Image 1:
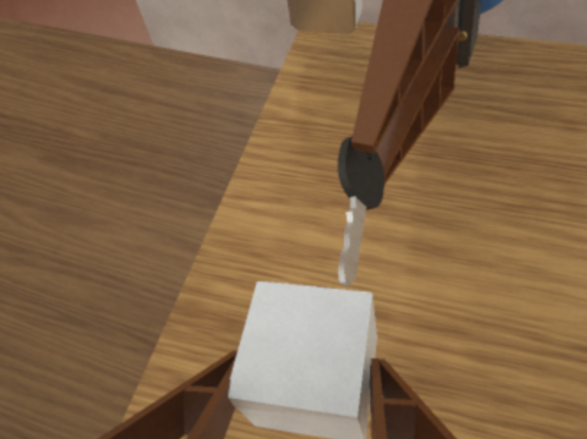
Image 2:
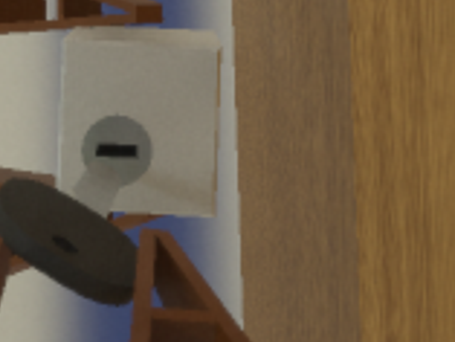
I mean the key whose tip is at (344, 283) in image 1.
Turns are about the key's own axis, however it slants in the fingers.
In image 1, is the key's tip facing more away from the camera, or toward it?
Toward
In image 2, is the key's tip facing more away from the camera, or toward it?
Away
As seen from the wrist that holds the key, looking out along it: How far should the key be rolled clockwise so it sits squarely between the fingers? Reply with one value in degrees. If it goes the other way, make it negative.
-27
